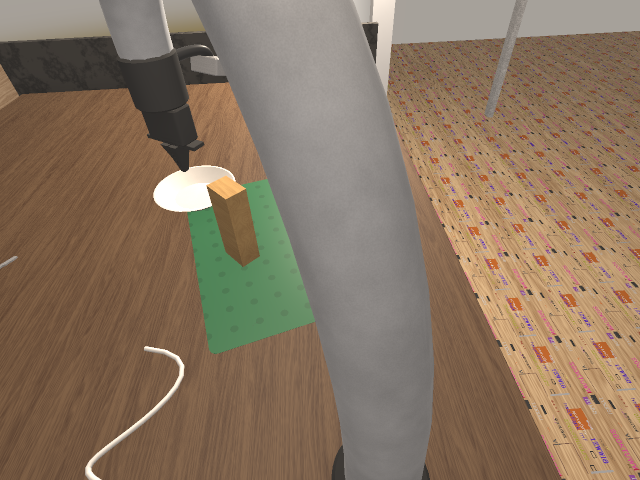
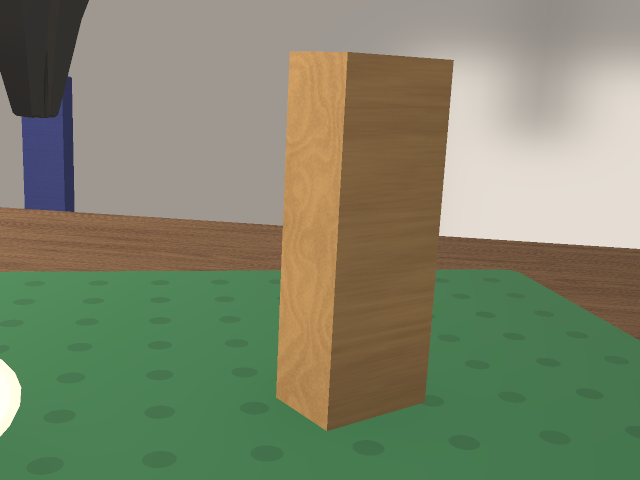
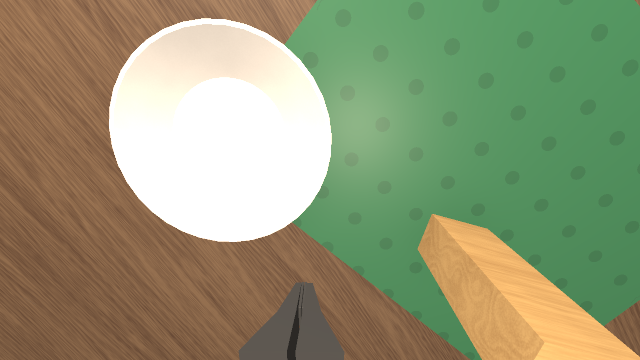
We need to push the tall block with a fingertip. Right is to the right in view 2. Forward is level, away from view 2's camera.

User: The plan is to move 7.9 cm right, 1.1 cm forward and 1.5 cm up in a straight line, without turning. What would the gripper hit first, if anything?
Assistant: Nothing
